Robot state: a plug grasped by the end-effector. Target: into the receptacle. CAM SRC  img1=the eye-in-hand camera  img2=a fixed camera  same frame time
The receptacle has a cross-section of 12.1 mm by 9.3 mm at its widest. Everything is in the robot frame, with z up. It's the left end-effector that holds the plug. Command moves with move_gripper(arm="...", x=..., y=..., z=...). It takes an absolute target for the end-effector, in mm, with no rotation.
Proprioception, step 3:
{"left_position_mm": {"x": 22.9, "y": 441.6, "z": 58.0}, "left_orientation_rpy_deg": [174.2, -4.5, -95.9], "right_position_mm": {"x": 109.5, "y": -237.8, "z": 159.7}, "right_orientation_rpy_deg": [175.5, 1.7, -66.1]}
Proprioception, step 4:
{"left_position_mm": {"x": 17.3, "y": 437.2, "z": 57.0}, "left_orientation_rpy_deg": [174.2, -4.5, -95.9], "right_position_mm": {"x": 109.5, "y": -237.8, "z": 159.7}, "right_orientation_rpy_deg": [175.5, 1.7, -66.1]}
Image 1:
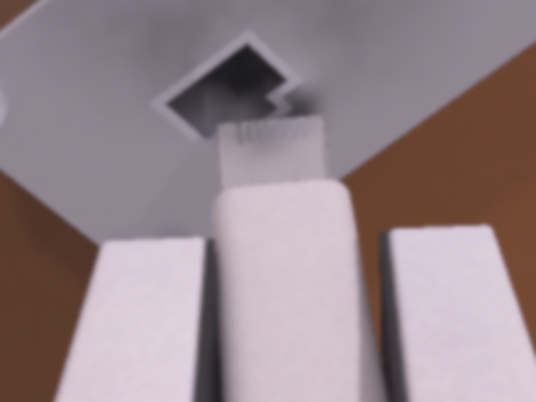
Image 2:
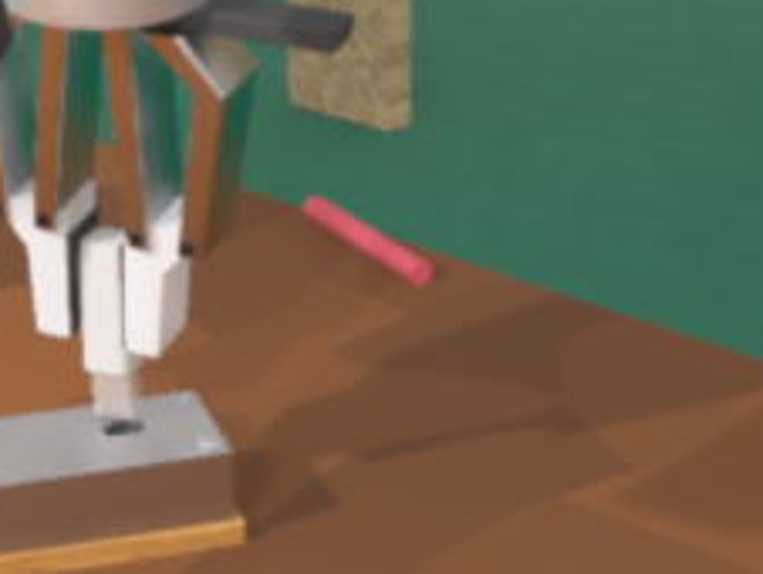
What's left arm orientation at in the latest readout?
[174.2, -4.5, -95.9]
